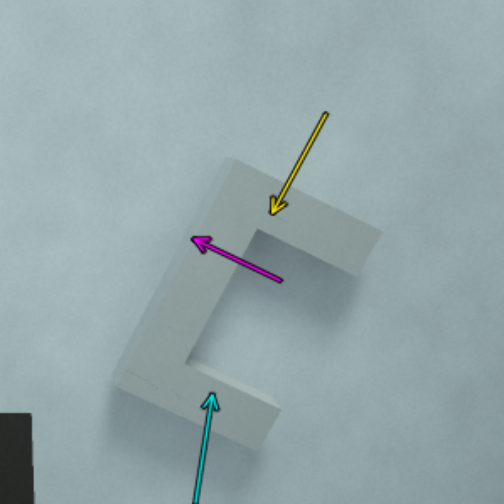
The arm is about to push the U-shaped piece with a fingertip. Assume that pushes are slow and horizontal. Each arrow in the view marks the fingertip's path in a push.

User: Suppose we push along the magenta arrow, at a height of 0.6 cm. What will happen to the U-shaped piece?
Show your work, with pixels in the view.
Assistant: The push goes from (280, 280) to (194, 239).
In the view, it goes mostly left.
The center of mass is at (226, 297).
The push's line passes above the center of mass.
Pushing left, above the center of mass, turns it counterclockwise.
Answer: It slides, and turns counterclockwise by about 25° (seen from above).
